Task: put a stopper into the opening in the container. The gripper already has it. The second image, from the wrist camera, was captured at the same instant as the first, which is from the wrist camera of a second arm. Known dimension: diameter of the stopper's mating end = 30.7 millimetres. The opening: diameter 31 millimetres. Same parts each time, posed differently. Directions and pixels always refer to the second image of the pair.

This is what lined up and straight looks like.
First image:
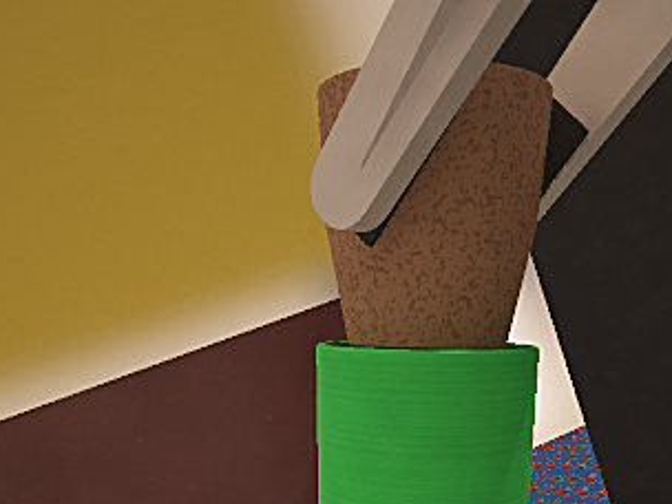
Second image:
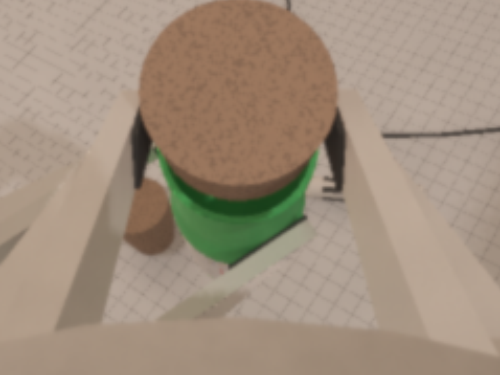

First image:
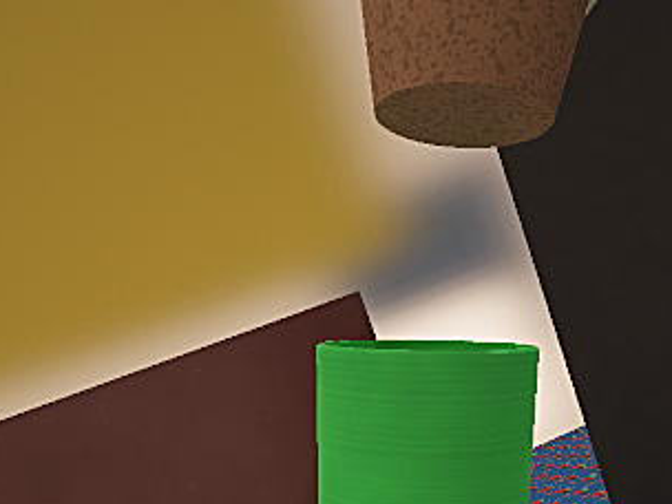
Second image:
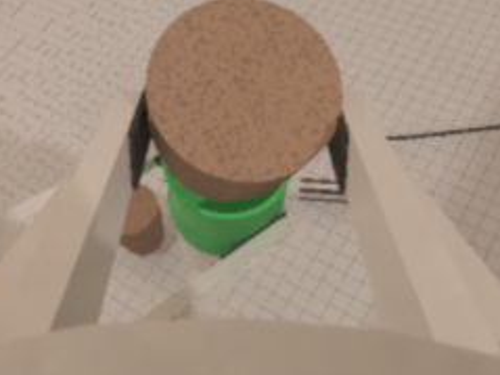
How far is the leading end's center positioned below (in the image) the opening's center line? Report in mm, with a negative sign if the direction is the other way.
6

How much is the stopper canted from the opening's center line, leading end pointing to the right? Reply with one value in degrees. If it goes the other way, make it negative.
-7
